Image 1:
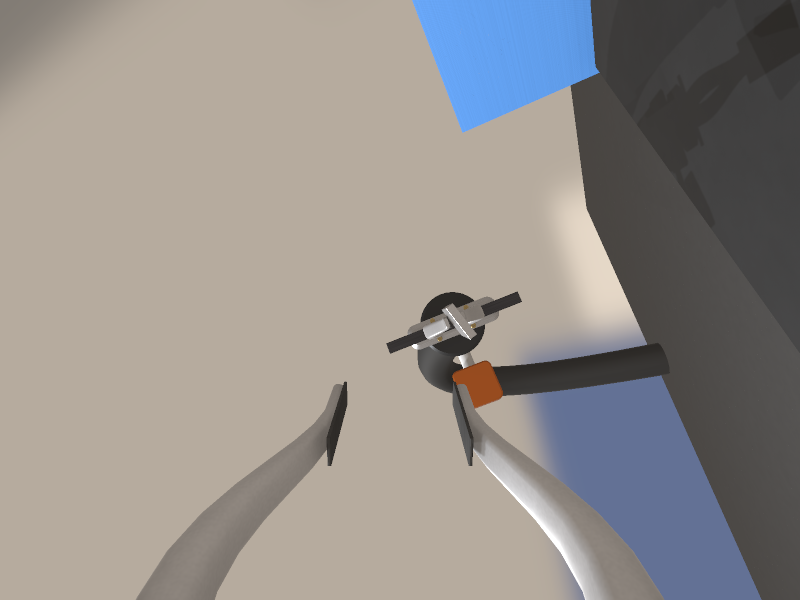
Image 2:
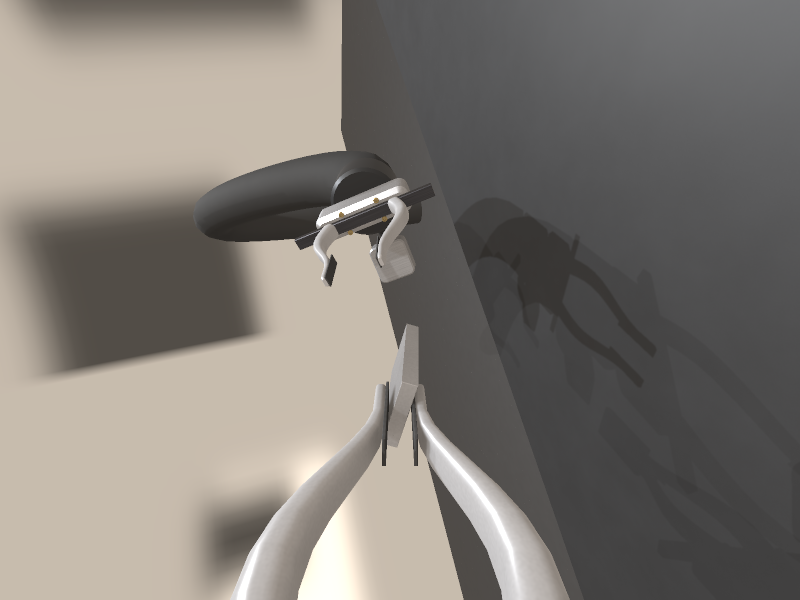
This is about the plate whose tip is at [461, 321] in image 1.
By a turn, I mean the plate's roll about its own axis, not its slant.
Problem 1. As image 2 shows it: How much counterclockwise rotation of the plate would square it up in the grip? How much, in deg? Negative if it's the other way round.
16

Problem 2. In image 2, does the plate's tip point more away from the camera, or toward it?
away

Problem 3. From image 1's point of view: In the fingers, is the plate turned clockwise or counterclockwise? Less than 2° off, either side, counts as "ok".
counterclockwise

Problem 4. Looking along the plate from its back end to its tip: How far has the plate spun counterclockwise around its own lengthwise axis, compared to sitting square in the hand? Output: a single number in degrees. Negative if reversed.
-16

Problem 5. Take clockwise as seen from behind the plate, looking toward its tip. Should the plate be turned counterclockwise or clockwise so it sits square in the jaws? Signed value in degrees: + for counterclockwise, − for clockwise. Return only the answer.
16
